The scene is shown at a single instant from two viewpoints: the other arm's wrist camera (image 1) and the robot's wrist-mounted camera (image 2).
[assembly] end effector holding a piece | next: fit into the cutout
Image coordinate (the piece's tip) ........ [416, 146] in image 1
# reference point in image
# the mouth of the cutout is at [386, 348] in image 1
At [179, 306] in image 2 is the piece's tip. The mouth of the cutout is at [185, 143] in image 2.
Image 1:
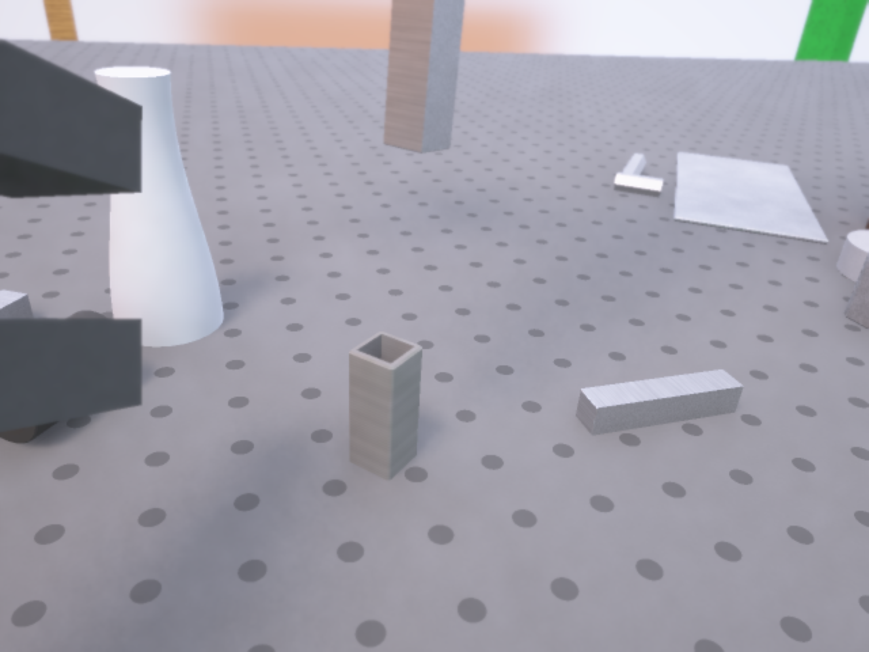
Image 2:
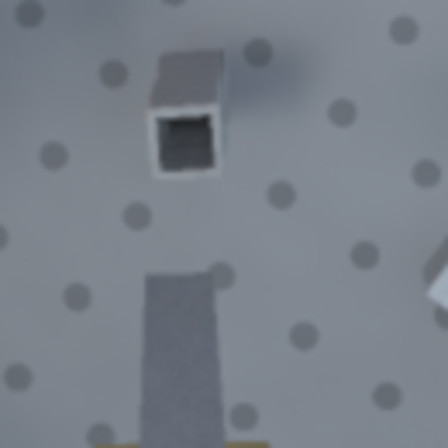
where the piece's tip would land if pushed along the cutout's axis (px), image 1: [407, 353]
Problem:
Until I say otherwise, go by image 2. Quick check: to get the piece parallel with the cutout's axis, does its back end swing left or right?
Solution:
left
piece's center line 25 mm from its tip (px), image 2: [181, 428]
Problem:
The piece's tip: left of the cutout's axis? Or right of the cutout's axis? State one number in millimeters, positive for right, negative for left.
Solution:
1.9
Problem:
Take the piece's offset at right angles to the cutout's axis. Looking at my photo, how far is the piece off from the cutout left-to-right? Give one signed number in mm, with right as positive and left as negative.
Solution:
+1.9 mm
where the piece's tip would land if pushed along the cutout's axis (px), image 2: [195, 173]
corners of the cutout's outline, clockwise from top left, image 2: [155, 117], [211, 113], [216, 169], [160, 173]
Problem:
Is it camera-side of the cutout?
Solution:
No.
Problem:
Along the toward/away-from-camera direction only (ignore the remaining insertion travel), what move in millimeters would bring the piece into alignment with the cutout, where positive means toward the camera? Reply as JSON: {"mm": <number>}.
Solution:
{"mm": 4.2}
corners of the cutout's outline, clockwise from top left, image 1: [356, 350], [381, 333], [415, 346], [390, 363]
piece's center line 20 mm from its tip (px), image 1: [427, 14]
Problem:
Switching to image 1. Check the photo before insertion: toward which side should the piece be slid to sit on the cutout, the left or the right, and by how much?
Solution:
The left, 4.3 mm
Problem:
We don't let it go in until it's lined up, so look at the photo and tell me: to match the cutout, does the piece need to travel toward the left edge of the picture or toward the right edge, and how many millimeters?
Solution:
Toward the left edge, 4.3 mm
